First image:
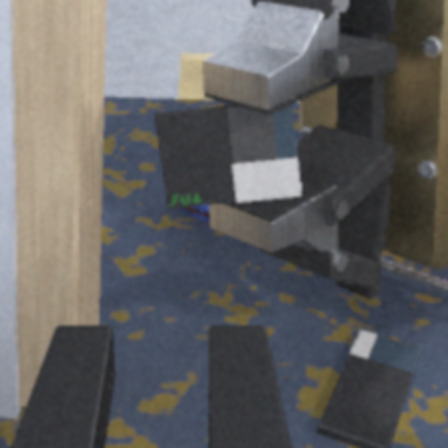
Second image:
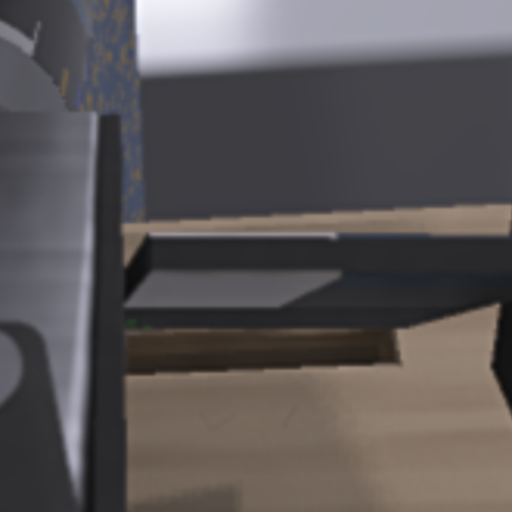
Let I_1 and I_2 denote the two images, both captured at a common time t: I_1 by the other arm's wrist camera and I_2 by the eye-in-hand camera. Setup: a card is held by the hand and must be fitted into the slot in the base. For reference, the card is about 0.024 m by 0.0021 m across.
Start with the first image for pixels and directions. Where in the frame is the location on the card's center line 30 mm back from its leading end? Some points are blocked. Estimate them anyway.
[287, 148]

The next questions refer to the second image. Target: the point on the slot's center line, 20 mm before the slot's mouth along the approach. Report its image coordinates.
[256, 306]

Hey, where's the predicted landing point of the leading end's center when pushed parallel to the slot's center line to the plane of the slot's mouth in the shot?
[255, 349]

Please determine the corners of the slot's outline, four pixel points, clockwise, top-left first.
[118, 334], [391, 322], [397, 363], [118, 375]

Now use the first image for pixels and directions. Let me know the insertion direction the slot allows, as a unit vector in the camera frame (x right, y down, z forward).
[-0.99, -0.09, 0.07]

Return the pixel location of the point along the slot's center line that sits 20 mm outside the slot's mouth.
[174, 163]

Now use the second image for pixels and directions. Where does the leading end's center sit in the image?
[256, 314]

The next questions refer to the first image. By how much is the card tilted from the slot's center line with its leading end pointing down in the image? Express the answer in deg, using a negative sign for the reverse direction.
+11.6

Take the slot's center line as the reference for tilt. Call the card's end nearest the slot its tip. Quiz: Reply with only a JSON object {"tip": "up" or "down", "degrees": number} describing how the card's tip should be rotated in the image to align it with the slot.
{"tip": "up", "degrees": 11.6}

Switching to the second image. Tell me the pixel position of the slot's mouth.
[255, 348]

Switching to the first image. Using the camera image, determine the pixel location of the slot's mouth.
[91, 154]

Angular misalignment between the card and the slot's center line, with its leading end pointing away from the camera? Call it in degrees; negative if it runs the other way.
-0.1

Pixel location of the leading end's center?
[161, 161]

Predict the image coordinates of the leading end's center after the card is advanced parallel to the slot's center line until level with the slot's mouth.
[91, 154]

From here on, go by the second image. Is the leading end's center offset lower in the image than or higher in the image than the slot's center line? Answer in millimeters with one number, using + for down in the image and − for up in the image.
0.0
